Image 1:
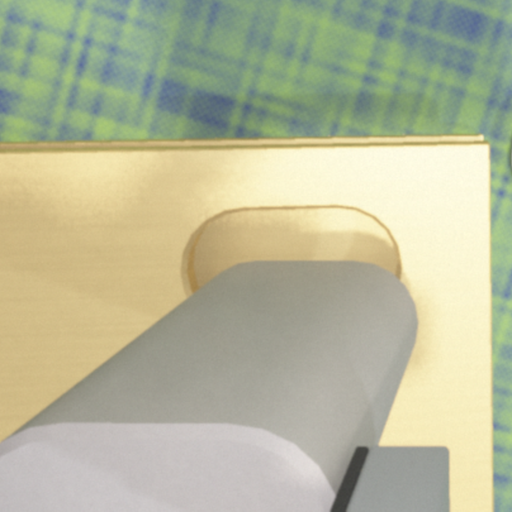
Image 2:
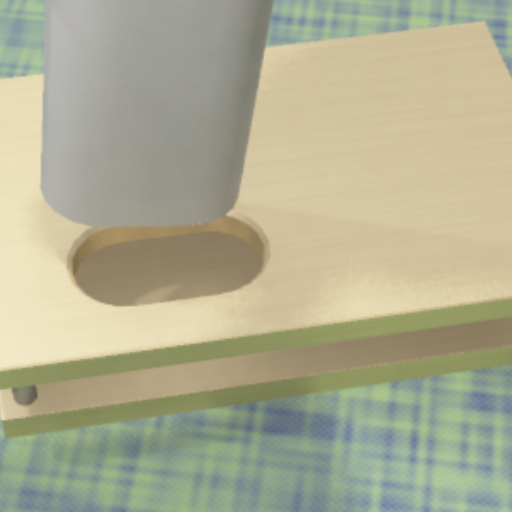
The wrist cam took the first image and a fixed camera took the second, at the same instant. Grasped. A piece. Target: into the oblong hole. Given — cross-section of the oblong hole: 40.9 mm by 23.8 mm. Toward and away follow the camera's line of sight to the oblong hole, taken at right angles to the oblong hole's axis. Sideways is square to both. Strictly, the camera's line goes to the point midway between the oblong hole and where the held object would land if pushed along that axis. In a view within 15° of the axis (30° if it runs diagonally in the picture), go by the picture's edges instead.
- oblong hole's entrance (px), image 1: (293, 269)
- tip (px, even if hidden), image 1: (310, 320)
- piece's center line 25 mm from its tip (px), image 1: (269, 372)
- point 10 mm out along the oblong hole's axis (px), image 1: (286, 282)
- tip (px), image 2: (140, 191)
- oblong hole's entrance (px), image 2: (168, 255)
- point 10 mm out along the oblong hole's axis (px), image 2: (166, 220)
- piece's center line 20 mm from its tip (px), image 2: (148, 110)
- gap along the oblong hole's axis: 12.6 mm
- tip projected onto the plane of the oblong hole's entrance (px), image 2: (143, 235)
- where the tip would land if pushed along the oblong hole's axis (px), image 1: (317, 301)
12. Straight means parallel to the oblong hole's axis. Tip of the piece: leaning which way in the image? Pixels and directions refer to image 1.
Right
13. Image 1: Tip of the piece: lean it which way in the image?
Left
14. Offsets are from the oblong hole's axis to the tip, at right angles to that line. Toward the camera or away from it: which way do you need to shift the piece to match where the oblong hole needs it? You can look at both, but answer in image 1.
Toward
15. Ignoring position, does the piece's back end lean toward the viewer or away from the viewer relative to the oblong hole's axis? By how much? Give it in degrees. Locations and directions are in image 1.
away, 5 degrees
